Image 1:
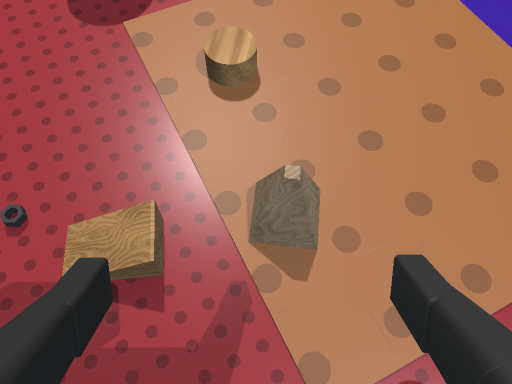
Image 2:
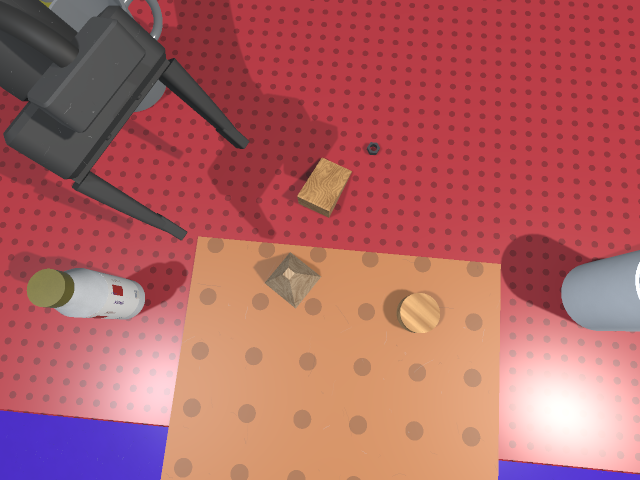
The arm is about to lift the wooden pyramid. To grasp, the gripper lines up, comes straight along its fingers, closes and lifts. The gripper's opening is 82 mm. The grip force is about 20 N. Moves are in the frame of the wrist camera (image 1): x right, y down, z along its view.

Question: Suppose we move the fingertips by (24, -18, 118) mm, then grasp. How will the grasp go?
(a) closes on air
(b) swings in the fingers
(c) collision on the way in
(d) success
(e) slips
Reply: e
